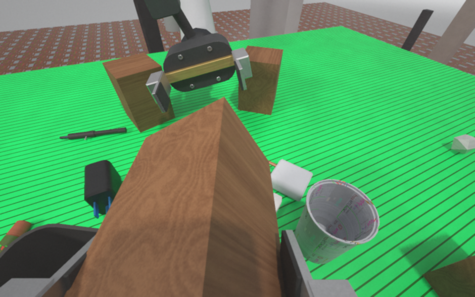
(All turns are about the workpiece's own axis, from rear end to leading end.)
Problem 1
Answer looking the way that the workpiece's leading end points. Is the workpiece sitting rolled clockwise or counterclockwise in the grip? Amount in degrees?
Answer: counterclockwise, 30 degrees
